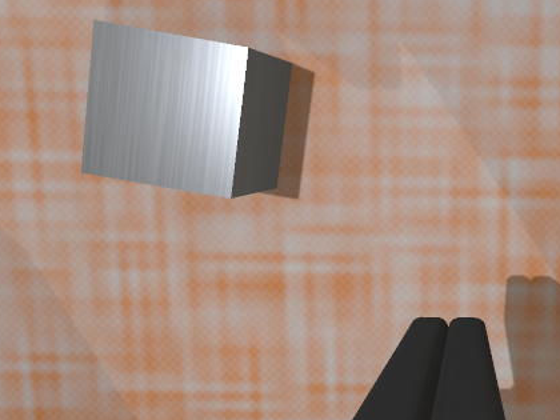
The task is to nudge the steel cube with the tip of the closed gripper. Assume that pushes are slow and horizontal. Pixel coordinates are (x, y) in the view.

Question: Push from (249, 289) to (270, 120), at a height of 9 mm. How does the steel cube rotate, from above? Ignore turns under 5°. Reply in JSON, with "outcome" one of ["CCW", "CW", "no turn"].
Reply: {"outcome": "CCW"}
